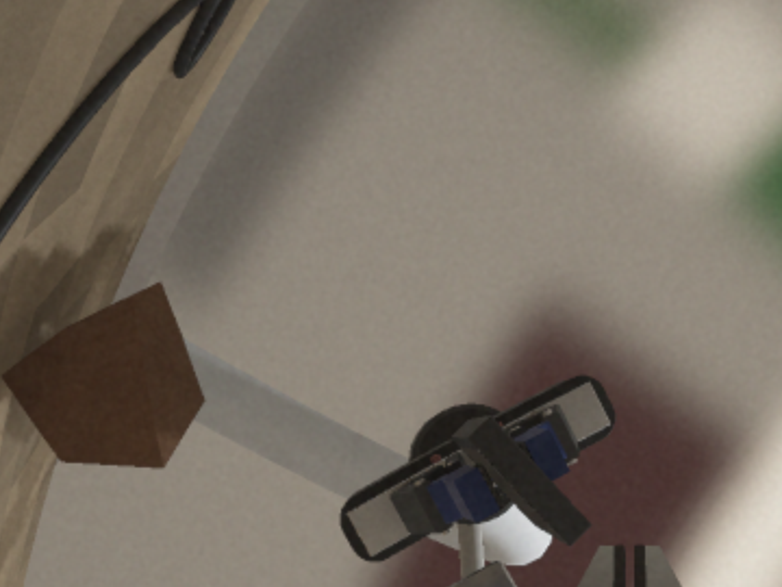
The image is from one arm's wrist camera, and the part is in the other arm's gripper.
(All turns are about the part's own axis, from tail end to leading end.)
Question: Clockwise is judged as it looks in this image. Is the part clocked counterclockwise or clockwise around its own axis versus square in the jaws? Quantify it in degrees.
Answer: 15.5 deg counterclockwise
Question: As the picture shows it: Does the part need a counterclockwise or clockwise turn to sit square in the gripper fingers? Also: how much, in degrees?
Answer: 15.5 deg clockwise
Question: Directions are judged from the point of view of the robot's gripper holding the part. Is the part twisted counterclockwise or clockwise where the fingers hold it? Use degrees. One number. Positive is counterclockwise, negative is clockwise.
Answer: -15.5
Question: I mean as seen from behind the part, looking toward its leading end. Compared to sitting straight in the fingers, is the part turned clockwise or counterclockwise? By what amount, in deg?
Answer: 15.5 deg clockwise
